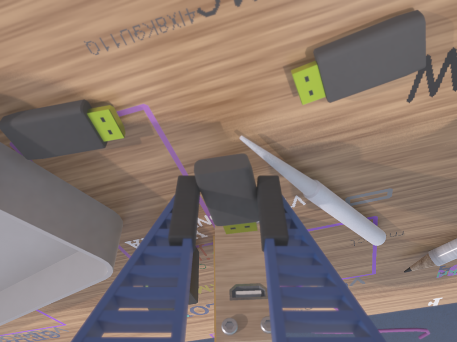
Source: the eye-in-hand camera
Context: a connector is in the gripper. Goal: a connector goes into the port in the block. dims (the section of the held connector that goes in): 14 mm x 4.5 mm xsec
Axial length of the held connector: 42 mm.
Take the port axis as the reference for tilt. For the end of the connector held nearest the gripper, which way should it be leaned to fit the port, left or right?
right
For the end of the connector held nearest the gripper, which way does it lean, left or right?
left
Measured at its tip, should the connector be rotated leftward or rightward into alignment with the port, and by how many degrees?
Leftward, 12°
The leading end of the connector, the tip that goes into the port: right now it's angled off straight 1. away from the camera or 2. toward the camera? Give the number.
1
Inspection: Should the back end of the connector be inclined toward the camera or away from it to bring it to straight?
The back end should be inclined 2° away from the camera.
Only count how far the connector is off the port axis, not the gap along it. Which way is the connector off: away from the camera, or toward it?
away
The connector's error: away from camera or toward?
Away from the camera.
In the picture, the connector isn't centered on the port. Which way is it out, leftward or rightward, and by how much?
Leftward, 5 mm
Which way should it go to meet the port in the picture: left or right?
Right
